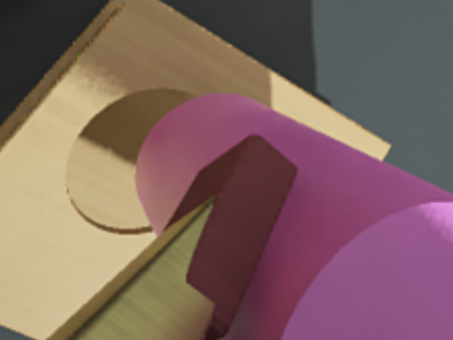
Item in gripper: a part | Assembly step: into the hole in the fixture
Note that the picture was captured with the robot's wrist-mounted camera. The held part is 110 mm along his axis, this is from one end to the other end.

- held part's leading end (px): (212, 162)
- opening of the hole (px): (149, 160)
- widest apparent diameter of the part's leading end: 158 px
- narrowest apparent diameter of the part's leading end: 129 px
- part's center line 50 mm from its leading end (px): (269, 216)
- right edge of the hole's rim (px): (225, 151)
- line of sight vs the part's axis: 14 deg

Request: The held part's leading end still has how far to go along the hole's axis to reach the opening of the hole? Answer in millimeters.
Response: Unclear when looking along the axis: roughly 0 to 13 mm. A side view would settle it.
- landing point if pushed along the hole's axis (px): (206, 156)

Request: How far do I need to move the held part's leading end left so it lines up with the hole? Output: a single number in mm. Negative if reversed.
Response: +11

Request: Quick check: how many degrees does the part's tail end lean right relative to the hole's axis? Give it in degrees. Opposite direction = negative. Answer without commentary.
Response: 0
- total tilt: 0 deg
